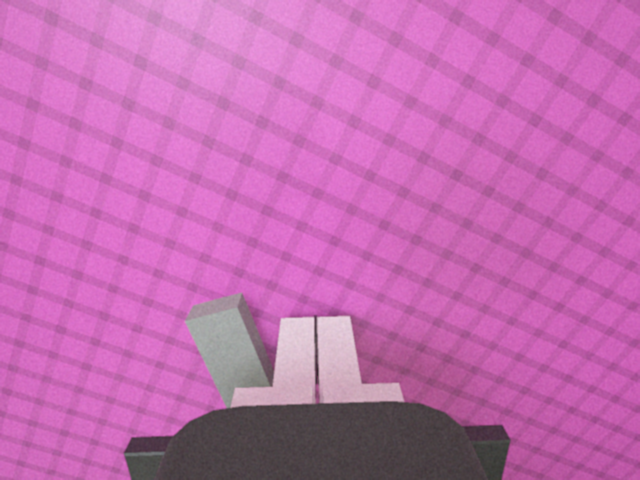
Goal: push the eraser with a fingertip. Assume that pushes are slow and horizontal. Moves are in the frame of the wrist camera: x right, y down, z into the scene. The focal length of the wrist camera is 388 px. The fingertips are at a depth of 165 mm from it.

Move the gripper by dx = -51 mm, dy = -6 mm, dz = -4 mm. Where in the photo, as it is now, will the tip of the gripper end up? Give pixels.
[194, 317]

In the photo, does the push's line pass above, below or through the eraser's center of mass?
Above it

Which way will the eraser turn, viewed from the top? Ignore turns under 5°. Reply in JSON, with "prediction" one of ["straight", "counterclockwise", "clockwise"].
{"prediction": "counterclockwise"}
